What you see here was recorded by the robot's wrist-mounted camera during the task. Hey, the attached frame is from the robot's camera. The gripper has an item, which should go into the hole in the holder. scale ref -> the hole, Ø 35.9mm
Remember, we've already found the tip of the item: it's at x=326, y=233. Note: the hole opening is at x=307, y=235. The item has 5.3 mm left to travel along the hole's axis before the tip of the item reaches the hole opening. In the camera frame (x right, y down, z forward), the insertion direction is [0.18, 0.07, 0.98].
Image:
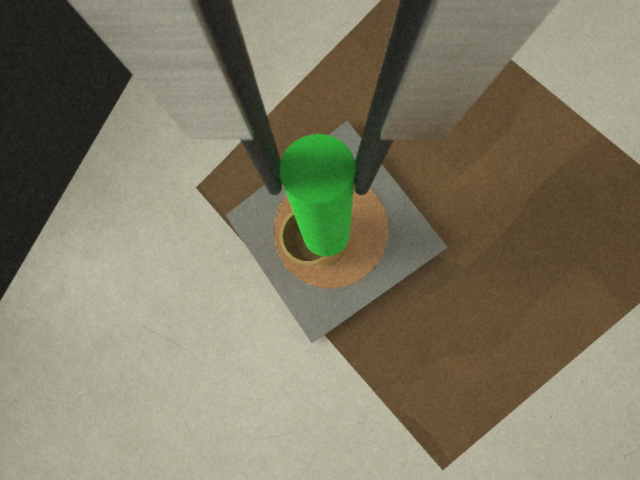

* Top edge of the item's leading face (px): x=326, y=211
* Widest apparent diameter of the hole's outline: 52 px
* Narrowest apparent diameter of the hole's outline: 50 px
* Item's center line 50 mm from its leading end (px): x=322, y=205
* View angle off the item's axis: 17°
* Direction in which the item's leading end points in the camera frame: [0.06, 0.28, 0.96]
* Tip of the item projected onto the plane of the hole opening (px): x=327, y=234
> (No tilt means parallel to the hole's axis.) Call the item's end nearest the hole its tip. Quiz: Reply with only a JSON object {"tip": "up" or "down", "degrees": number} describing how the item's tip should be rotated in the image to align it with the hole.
{"tip": "up", "degrees": 12}
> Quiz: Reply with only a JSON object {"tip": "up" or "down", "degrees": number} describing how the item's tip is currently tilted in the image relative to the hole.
{"tip": "down", "degrees": 12}
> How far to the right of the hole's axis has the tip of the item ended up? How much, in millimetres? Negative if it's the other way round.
14
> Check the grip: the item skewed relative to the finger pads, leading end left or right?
Right
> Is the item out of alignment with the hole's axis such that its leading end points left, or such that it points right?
Left
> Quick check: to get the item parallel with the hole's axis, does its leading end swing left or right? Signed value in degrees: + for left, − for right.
-7
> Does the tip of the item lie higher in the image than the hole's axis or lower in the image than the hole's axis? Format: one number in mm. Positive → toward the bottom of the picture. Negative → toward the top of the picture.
0
